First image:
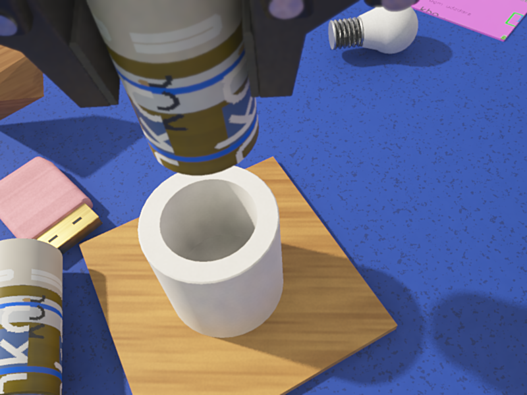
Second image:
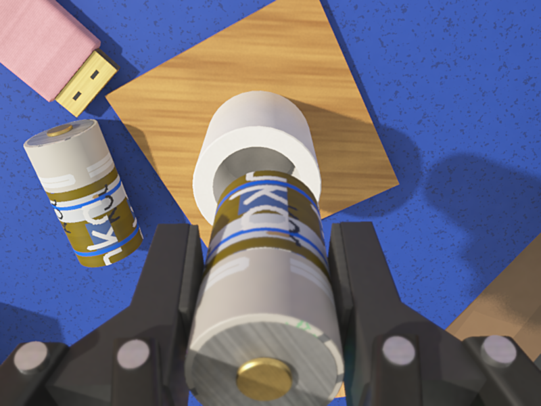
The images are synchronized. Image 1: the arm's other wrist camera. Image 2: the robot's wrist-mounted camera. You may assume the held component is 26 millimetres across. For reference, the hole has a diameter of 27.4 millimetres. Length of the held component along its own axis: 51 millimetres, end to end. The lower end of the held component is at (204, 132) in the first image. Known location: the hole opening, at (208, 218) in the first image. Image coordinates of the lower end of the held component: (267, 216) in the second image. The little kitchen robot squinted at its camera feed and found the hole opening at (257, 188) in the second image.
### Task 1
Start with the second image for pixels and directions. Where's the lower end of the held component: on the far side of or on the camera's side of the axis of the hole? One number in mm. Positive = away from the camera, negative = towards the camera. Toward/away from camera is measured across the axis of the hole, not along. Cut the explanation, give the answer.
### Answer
-5.8
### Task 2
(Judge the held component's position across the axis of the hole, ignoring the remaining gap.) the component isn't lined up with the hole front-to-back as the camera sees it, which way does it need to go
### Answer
back, away from the camera
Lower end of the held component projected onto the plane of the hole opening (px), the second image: (267, 171)
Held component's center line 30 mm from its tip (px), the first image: (175, 25)
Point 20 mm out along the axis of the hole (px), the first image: (195, 173)
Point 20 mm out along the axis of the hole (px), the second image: (256, 220)
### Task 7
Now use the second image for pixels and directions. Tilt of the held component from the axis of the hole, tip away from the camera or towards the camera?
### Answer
Towards
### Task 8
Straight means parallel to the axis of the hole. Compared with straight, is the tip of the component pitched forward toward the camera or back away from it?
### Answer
The tip is pitched forward toward the camera.
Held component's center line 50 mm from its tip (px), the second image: (264, 376)
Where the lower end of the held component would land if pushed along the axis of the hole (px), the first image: (220, 200)
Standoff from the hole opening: 28.3 mm
